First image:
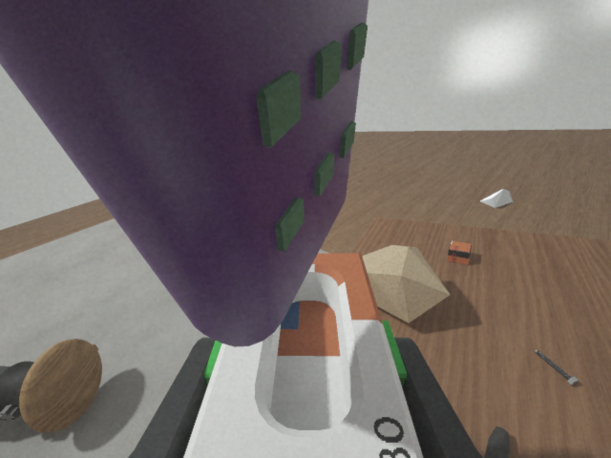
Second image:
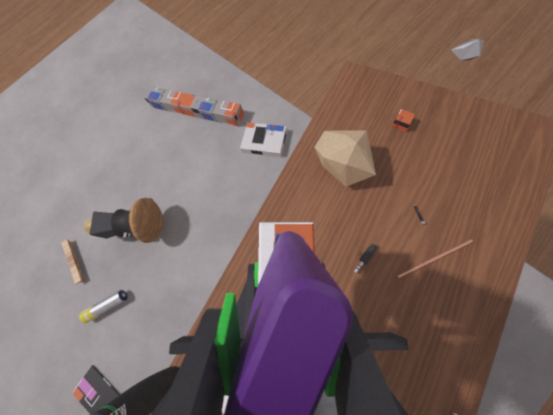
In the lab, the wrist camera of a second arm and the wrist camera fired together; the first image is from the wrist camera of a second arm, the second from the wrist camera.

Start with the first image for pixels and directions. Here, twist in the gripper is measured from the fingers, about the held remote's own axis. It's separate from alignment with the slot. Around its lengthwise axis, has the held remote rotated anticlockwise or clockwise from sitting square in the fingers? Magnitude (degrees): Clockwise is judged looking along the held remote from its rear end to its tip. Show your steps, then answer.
Across its tip, its midline runs from [254, 233] to [311, 252]
Square in the fingers, that would run from [249, 243] to [314, 243]
So it's rolled about 23° clockwise
=> 23° clockwise
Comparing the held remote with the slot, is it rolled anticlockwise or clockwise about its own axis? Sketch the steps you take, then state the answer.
Across its tip, its midline runs from [254, 233] to [311, 252]
Matched to the slot, that would run from [249, 243] to [314, 243]
So it's rolled about 23° clockwise
=> clockwise
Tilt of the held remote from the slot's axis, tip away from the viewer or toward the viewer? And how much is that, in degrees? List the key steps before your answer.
If it were straight, the held remote would be seen about 59° from end-on
It's seen about 41° from end-on
Its rear end leans 59 - 41 = 18° toward the viewer, so its tip points away from the viewer
=> 18° away
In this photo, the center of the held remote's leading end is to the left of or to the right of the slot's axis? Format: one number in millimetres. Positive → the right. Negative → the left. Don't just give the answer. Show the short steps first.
Tip at [282, 243], slot at [309, 322]
Gap along the axis ≈ 20.7 mm
Pushed straight in, it lands at [285, 323]
Its miss has a component of 23.0 px to the left
Scale that way ≈ 4.54 px/mm
Offset = 23.0 / 4.54 = 5.1 mm
=> -5.1
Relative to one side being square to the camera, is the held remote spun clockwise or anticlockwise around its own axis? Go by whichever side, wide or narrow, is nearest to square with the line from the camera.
clockwise
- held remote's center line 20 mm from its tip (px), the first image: [269, 141]
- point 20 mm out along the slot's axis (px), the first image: [309, 245]
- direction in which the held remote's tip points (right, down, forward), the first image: [0.02, 0.69, 0.72]
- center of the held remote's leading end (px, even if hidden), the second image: [280, 267]
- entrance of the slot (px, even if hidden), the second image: [288, 268]
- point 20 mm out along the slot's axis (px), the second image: [290, 266]
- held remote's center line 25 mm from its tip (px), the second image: [281, 282]
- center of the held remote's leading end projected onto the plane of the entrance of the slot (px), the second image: [280, 269]
